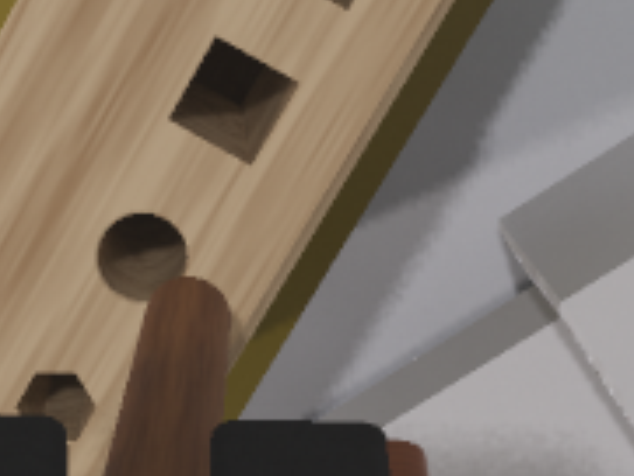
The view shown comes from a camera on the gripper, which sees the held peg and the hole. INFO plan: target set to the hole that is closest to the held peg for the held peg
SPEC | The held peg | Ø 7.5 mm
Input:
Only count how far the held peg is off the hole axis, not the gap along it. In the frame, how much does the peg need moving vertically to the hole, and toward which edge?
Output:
2.1 mm, toward the top edge
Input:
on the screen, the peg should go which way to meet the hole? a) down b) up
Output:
b
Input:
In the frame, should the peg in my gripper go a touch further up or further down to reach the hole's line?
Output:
up
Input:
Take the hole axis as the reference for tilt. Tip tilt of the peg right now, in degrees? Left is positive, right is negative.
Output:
-3°
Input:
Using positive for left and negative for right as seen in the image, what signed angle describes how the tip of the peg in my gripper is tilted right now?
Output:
-3°
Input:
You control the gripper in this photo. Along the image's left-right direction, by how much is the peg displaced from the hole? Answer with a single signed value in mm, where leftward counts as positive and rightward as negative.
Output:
-4.3 mm
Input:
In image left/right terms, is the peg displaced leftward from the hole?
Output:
No
